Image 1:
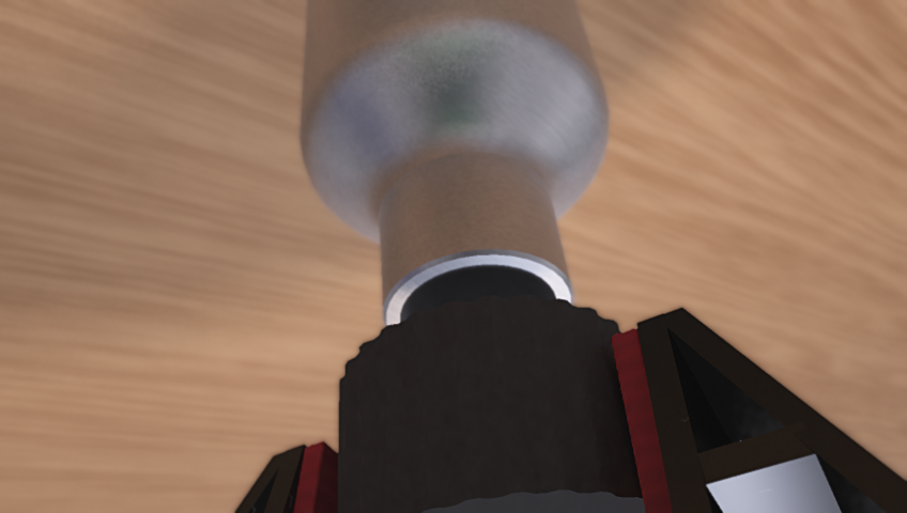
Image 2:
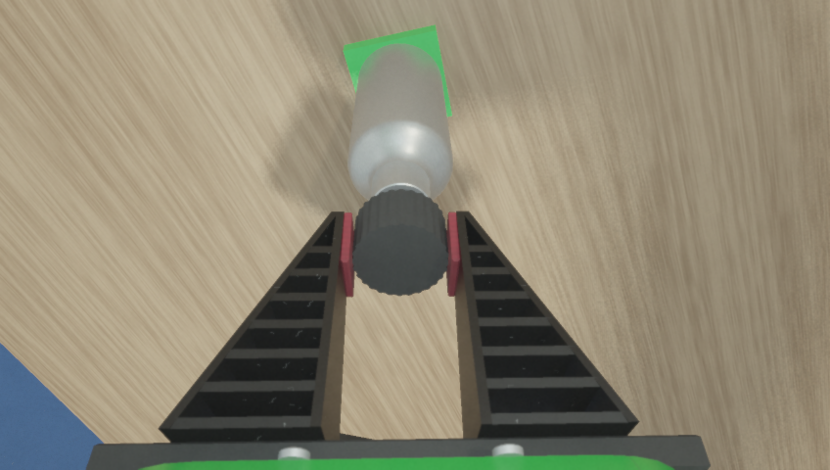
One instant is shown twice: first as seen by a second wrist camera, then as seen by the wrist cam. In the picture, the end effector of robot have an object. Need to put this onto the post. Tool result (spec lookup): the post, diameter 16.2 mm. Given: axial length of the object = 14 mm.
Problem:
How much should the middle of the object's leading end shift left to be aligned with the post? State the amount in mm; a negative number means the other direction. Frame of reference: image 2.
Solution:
0
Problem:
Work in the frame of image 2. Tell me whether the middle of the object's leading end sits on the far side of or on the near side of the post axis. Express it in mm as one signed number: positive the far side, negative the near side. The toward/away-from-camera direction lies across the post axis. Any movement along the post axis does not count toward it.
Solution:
0
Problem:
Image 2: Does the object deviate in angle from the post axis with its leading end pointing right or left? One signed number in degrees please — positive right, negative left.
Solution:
0
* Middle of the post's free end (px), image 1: [479, 314]
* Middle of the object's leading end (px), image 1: [488, 384]
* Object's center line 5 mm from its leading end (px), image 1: [496, 443]
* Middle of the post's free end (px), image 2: [400, 208]
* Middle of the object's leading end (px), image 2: [400, 226]
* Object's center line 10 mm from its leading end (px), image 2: [400, 251]
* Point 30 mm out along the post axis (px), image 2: [401, 289]
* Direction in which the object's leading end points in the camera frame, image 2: [-0.02, -0.64, 0.77]
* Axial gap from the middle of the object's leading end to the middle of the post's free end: 7 mm
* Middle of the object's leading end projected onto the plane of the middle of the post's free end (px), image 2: [400, 209]
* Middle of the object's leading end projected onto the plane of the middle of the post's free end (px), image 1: [479, 312]
